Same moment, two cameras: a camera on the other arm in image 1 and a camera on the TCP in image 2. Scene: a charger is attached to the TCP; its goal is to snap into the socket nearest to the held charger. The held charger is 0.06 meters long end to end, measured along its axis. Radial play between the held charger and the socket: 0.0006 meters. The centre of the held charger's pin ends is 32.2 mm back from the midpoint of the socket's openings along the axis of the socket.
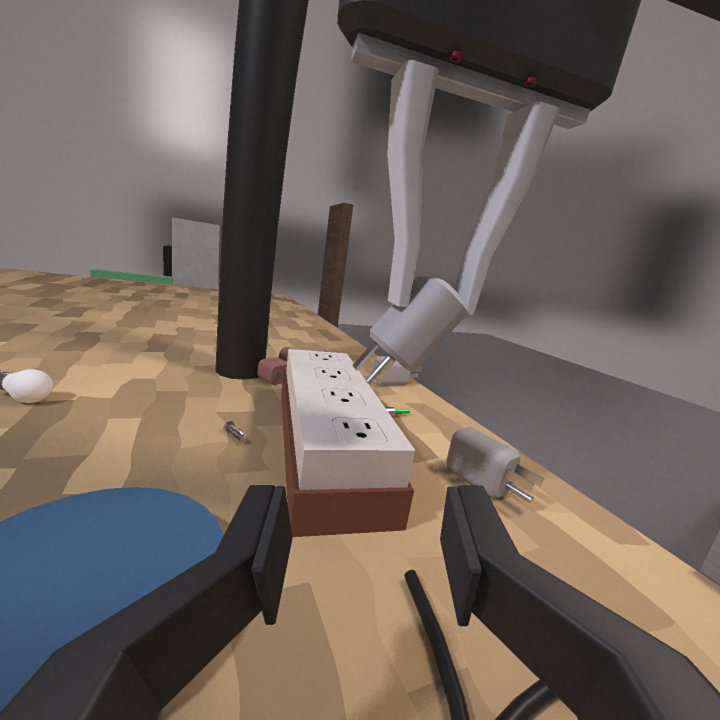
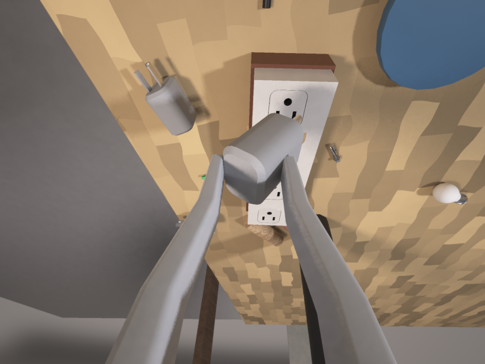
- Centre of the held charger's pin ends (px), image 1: (365,379)
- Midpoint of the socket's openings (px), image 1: (358,429)
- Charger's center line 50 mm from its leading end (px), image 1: (431,305)
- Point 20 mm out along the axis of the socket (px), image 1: (364,396)
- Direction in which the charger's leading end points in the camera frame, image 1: [-0.67, 0.74, 0.07]
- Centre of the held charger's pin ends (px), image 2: (297,126)
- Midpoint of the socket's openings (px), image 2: (286,109)
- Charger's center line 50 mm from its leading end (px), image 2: (251,169)
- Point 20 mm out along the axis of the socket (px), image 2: (289,124)
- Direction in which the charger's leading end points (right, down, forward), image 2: [0.60, -0.58, 0.55]
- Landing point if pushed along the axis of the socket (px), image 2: (291,101)
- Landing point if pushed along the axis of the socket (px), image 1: (356,435)
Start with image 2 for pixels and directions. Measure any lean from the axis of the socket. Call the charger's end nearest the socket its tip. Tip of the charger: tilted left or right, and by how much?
Right by 33°
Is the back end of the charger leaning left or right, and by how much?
Left, 33°
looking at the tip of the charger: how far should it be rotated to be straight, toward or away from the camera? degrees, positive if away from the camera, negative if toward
-13°
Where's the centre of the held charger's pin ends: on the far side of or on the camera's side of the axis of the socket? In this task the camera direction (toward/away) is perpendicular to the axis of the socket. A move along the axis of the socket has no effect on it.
Camera's side
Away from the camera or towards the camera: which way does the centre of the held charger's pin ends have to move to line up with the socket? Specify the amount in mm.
Away, 4.8 mm
